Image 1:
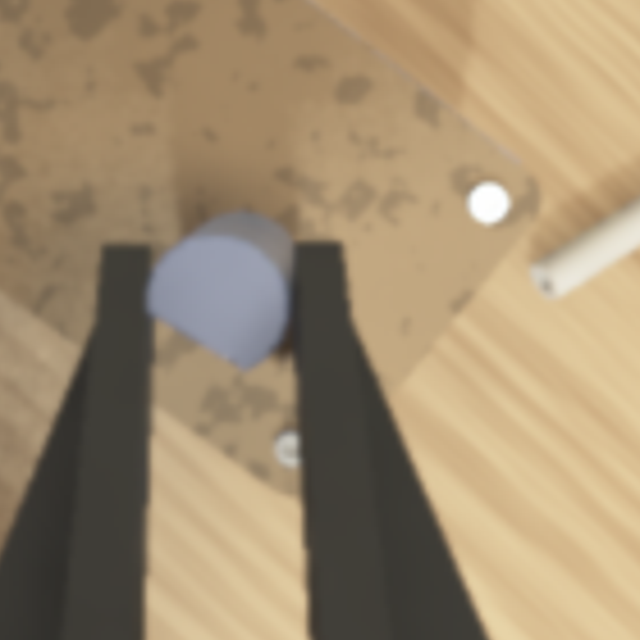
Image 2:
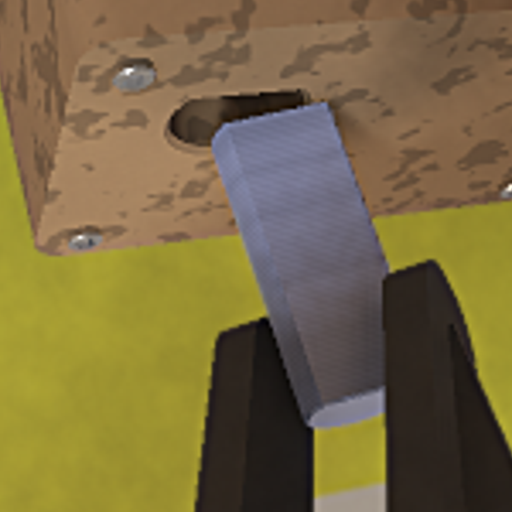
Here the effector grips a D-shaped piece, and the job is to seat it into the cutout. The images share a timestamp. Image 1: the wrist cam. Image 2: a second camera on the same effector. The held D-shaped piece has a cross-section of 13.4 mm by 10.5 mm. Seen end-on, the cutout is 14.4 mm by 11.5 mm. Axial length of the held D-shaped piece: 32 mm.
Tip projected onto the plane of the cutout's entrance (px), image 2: (269, 122)
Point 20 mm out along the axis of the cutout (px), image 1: (259, 333)
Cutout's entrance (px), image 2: (238, 118)
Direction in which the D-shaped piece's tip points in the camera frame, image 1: [0.09, -0.15, 0.99]

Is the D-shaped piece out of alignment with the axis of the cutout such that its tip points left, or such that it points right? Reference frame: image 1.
Right

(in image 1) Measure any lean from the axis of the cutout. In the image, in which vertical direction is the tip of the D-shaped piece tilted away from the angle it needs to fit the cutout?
Down

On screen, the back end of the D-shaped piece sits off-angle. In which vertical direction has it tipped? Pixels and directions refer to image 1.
Up
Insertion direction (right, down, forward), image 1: [0.03, -0.19, 0.98]
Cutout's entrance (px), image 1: (260, 300)

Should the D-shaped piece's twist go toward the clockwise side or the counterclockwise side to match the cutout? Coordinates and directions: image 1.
clockwise

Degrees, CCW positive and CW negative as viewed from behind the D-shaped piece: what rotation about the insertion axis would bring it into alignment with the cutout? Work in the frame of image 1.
-6°
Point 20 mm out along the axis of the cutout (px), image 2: (285, 293)
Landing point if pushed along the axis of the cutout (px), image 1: (242, 270)

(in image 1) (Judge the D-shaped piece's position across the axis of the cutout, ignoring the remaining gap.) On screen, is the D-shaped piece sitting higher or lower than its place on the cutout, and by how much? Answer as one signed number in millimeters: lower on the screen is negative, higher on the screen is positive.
+3.4 mm

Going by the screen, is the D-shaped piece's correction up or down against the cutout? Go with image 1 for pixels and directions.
The correction is down on the screen.
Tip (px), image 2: (270, 127)
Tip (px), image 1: (241, 270)
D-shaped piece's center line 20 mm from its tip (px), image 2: (331, 298)

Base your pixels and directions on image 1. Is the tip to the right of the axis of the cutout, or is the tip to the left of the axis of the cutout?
Left

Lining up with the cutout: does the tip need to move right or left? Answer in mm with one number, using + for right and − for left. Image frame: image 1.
2.1
